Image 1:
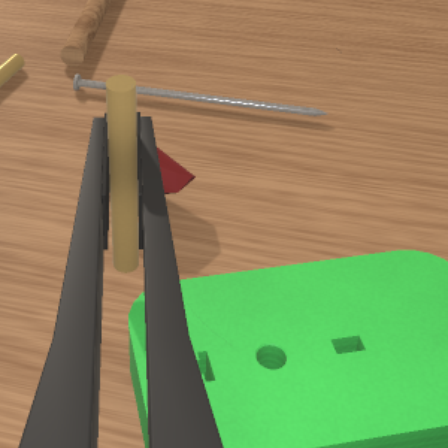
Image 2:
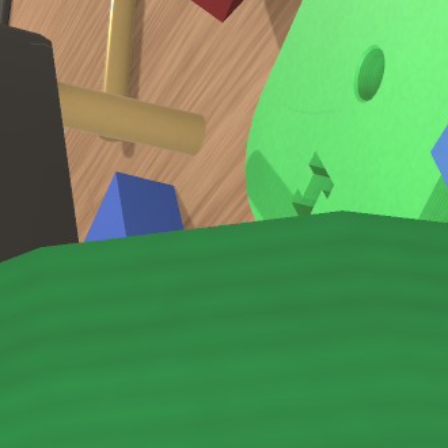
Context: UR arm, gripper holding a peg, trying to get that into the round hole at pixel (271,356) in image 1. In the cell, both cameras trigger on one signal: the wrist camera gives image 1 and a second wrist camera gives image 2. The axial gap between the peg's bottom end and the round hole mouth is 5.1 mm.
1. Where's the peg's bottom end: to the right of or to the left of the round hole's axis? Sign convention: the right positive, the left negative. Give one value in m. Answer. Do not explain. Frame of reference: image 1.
-0.030
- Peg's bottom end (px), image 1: [126, 263]
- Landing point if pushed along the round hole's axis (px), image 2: [232, 144]

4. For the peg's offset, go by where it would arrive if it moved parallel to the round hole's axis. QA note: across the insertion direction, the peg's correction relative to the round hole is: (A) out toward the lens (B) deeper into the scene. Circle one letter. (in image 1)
A

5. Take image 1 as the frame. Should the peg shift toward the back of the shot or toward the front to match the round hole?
Toward the front
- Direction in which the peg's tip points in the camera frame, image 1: [0.02, 0.83, 0.55]

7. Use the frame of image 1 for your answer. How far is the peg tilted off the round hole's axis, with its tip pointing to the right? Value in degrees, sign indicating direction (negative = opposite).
0
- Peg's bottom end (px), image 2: [196, 134]
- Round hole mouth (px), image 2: [369, 73]
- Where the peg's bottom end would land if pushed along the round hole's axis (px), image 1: [126, 280]
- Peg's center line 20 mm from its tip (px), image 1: [124, 191]
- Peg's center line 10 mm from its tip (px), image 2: [125, 118]
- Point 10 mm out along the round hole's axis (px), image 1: [275, 319]

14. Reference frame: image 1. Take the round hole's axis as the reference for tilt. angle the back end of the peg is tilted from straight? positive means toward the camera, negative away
+3°

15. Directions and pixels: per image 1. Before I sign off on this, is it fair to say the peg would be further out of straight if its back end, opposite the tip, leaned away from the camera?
No
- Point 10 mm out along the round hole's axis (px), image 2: [282, 50]

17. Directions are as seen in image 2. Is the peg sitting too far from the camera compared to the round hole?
Yes
